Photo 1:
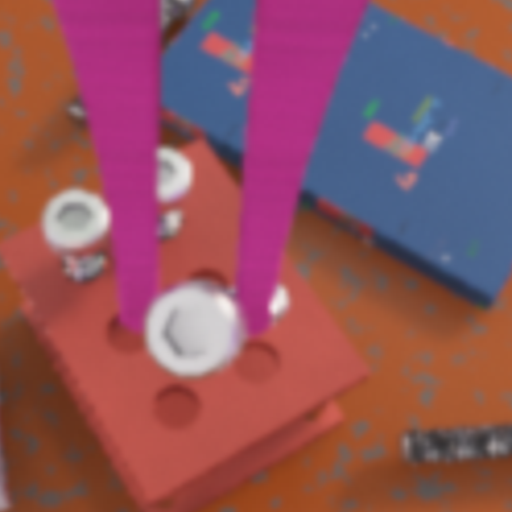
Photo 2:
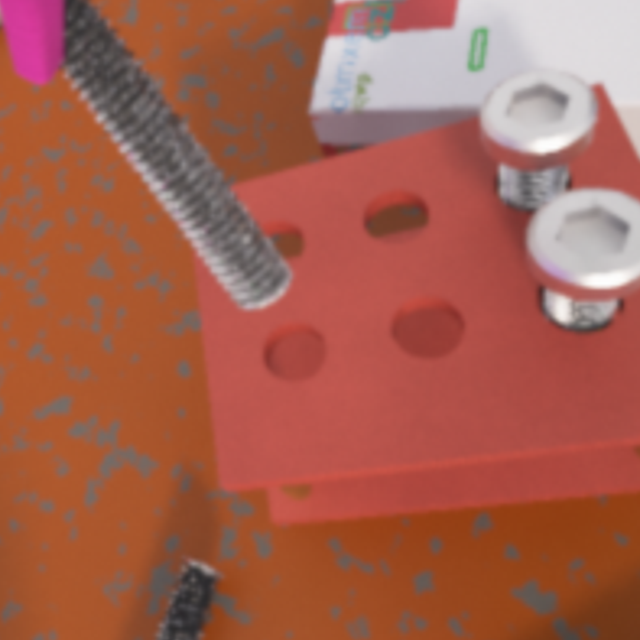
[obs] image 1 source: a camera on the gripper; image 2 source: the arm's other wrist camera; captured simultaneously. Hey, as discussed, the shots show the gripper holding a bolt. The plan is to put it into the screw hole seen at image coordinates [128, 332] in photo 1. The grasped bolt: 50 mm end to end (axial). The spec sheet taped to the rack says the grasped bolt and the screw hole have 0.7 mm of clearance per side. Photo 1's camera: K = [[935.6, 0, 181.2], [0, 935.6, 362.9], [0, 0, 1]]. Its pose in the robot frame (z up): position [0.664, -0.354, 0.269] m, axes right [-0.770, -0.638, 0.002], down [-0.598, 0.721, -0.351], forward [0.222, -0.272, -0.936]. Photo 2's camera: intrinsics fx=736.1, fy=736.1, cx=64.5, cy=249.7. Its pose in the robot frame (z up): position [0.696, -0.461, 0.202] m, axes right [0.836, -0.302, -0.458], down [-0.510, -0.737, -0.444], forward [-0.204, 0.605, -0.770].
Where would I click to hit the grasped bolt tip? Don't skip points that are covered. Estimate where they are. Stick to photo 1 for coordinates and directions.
[265, 302]
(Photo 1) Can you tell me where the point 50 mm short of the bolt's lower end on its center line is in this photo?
[188, 331]
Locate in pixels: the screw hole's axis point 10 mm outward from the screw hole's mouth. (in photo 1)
[126, 312]
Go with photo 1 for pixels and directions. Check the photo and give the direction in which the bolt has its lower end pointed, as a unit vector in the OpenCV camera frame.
[0.28, -0.14, 0.95]
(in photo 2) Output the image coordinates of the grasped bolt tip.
[265, 288]
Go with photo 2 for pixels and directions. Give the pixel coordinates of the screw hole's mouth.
[395, 216]
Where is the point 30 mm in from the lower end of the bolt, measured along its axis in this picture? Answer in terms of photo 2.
[123, 98]
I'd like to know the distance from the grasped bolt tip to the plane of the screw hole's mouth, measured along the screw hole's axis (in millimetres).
24.6 mm
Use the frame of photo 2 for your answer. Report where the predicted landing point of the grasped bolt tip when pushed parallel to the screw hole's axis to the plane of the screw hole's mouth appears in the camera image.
[305, 355]
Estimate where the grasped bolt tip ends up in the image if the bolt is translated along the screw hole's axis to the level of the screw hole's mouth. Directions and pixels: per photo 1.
[255, 352]
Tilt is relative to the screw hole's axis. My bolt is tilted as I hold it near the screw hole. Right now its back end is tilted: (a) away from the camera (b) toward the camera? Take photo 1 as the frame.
b
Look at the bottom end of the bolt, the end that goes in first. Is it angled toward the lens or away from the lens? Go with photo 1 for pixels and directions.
away
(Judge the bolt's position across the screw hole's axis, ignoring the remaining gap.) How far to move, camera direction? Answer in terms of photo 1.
3.5 mm away from the camera.
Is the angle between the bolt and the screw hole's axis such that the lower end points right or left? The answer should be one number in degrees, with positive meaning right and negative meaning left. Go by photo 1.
15
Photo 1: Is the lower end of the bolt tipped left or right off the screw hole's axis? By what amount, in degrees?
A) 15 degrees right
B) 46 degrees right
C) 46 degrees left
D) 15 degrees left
A
